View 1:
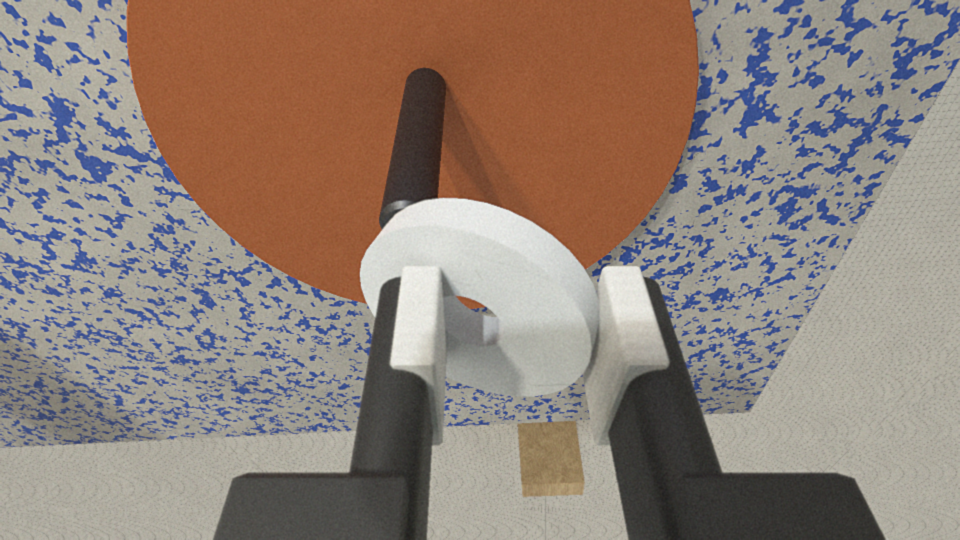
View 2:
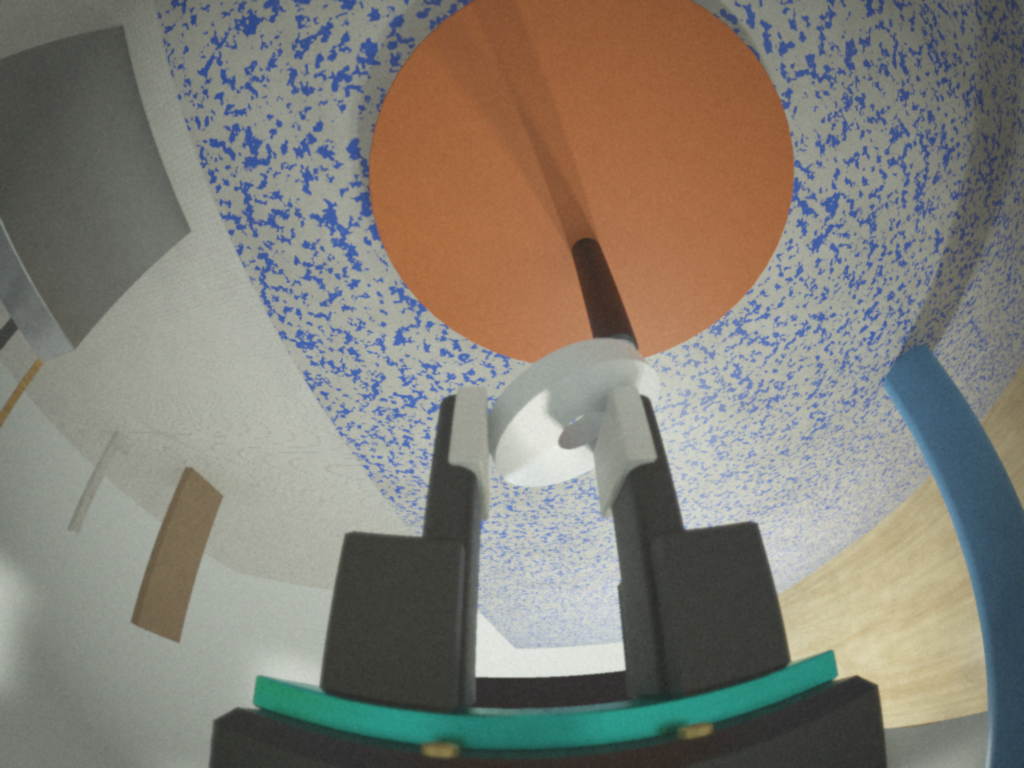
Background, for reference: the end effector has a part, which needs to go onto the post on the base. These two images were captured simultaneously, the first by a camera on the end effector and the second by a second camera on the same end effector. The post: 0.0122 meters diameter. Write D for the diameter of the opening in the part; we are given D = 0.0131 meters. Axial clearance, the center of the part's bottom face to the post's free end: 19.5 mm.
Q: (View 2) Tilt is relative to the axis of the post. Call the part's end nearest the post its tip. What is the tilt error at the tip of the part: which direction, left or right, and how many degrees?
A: Left, 21°
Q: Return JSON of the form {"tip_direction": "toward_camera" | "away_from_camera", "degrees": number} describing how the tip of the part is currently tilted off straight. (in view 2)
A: {"tip_direction": "toward_camera", "degrees": 7}
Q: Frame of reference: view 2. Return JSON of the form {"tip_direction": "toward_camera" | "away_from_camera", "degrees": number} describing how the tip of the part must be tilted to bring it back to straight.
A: {"tip_direction": "away_from_camera", "degrees": 7}
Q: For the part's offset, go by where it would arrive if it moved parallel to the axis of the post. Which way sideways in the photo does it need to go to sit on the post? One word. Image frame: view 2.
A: right
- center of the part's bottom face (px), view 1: [483, 292]
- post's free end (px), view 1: [407, 226]
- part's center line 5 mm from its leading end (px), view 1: [473, 312]
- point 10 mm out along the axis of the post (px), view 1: [402, 259]
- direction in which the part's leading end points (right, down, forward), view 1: [0.37, -0.67, 0.65]
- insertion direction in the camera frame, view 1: [0.00, -0.72, 0.69]
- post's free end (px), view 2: [618, 353]
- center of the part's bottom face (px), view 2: [568, 409]
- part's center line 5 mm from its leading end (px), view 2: [578, 424]
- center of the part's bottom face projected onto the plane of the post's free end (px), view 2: [561, 355]
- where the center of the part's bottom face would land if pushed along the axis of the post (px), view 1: [482, 222]
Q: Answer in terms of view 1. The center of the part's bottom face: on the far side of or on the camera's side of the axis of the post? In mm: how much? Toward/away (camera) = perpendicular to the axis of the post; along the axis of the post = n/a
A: camera's side, 2.3 mm
